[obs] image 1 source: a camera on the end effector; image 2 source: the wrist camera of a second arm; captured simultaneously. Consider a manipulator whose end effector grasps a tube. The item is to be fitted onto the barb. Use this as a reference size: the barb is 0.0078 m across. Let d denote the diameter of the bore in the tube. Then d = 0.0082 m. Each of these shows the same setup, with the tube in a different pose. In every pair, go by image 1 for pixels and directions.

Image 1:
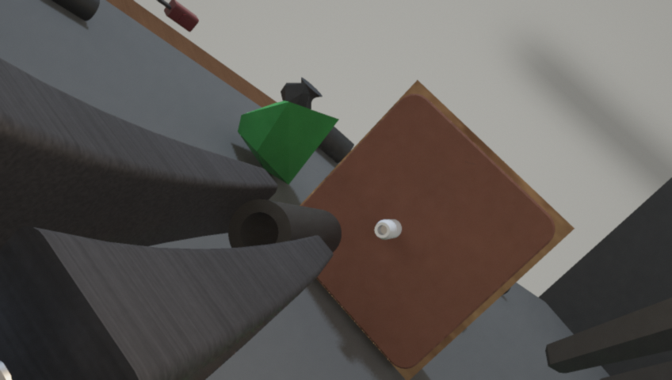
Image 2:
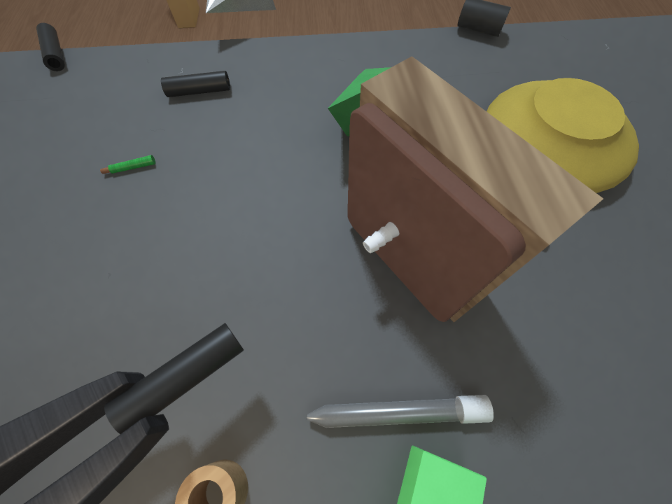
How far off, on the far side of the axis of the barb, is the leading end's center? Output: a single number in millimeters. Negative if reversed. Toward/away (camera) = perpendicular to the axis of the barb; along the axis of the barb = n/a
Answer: 0
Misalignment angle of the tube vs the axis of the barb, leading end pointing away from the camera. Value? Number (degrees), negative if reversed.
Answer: 7
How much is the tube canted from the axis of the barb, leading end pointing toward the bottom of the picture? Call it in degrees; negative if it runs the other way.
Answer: 2
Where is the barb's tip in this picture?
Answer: (382, 230)
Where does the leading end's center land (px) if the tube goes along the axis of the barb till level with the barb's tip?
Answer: (382, 225)

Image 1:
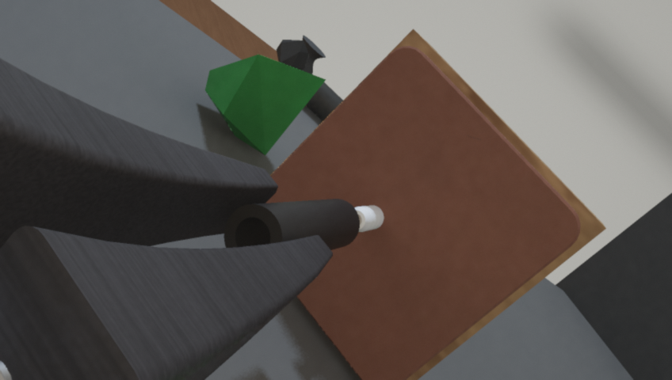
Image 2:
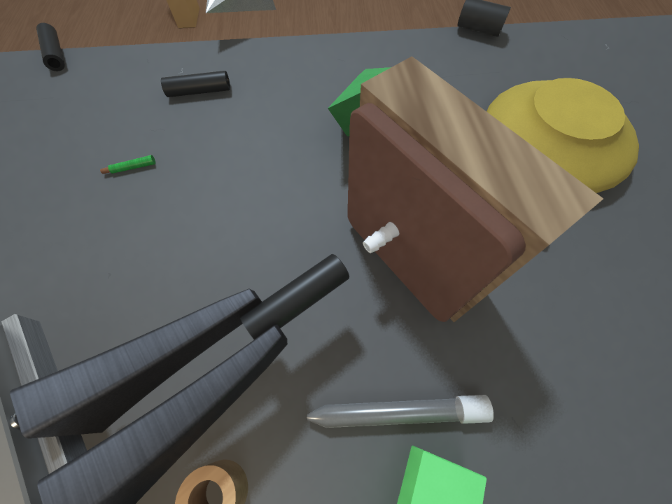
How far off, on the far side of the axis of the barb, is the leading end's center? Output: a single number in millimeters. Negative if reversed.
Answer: 0
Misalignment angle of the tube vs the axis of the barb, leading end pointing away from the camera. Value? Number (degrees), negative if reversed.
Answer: 0
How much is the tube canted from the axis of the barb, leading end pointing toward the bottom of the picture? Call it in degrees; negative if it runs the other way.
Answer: 0
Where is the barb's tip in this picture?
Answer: (355, 220)
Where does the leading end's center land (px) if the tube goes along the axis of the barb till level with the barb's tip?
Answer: (355, 220)

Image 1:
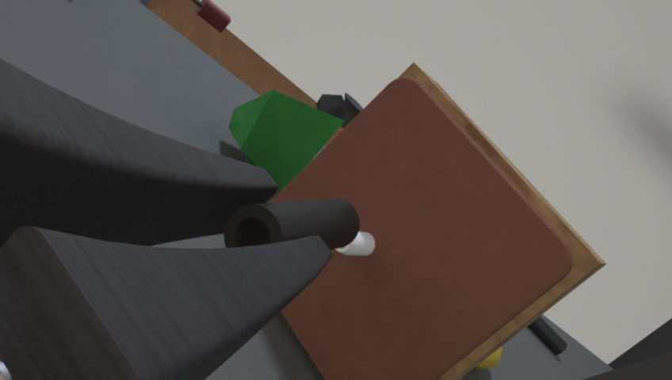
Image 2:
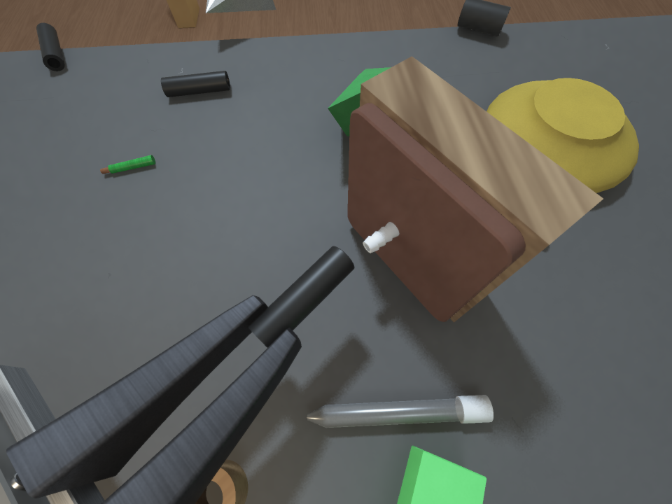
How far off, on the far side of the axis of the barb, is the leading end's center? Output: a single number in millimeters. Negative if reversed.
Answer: -5
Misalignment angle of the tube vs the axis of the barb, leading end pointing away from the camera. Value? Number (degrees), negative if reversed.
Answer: 6
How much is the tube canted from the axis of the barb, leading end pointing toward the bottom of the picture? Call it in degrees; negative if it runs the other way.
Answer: -7
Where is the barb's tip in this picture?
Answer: (341, 241)
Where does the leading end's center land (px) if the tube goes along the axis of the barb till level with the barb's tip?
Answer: (358, 226)

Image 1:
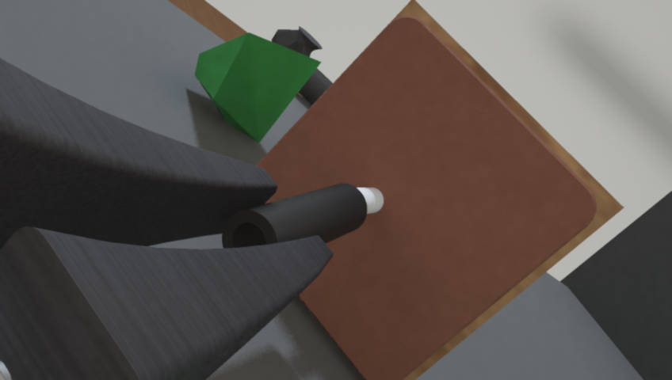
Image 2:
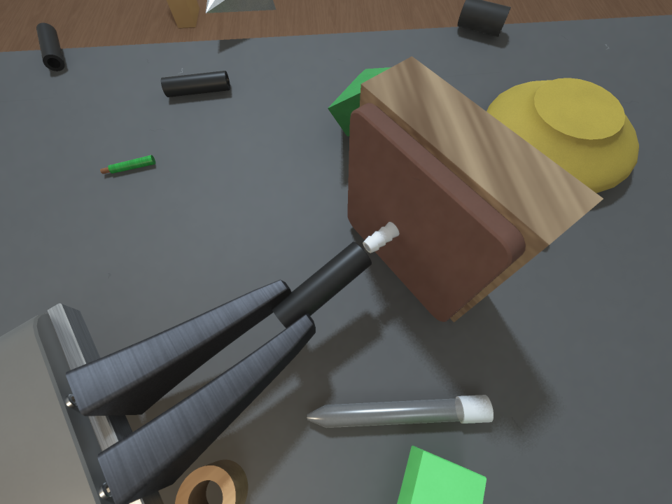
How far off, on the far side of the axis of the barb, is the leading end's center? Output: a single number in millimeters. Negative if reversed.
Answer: 2
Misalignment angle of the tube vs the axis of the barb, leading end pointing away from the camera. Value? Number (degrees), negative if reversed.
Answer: -5
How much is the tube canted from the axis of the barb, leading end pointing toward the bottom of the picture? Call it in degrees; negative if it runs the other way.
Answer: -6
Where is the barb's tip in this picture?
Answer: (353, 201)
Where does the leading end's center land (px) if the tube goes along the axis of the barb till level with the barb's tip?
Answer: (348, 207)

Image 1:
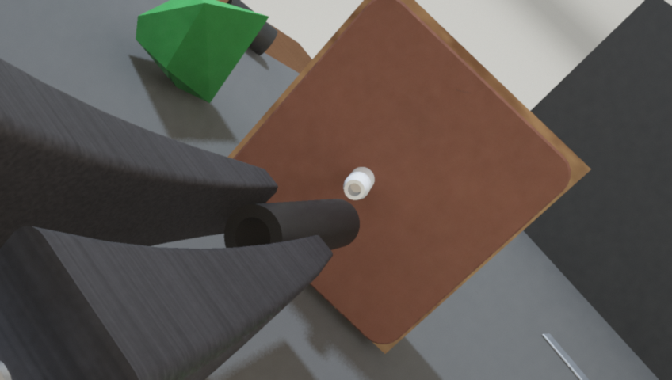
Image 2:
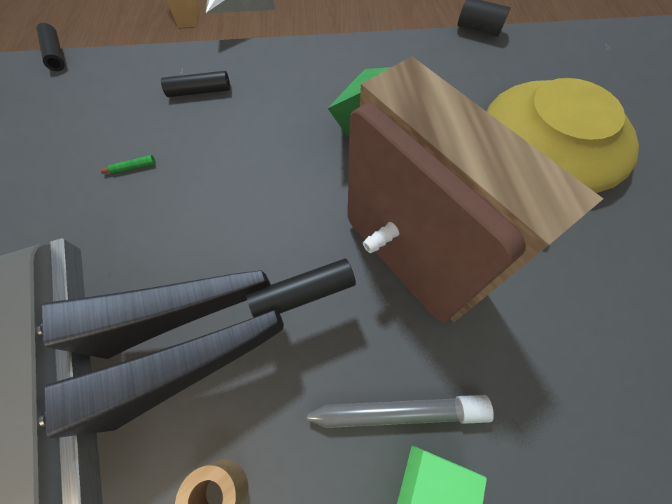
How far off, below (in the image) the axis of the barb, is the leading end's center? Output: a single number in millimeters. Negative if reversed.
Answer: 7
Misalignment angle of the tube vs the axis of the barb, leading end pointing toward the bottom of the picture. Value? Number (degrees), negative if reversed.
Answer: 11
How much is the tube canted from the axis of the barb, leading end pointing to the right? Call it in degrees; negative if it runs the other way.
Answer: 11
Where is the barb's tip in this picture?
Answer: (354, 189)
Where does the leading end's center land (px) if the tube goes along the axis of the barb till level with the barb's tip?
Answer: (344, 212)

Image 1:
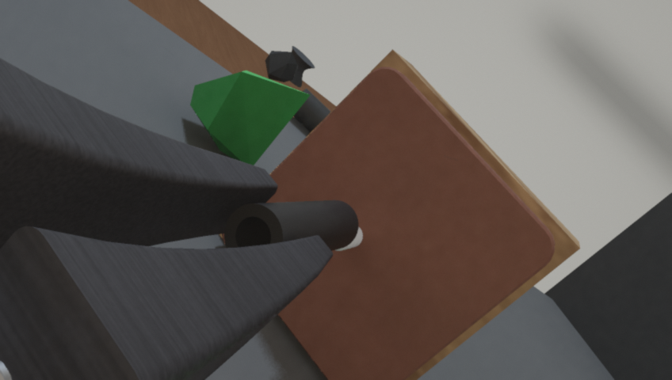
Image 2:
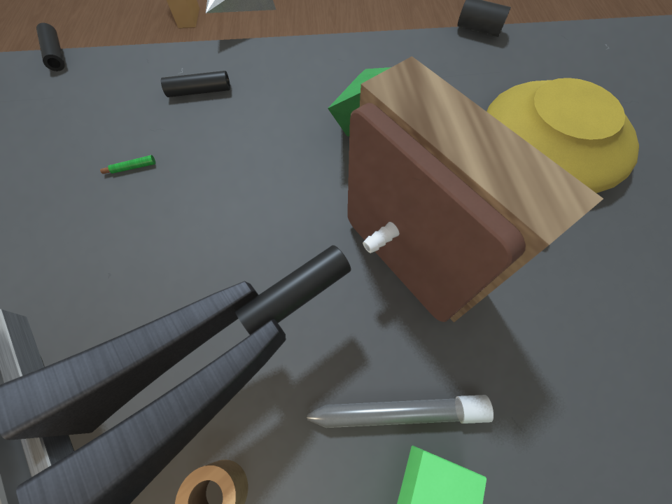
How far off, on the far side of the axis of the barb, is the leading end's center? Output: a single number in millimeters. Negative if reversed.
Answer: -7
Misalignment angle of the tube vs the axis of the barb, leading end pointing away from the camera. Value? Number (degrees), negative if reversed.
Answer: 0
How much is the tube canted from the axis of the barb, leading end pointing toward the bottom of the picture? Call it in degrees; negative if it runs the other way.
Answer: 0
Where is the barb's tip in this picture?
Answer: (333, 239)
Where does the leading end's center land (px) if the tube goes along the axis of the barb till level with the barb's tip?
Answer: (353, 221)
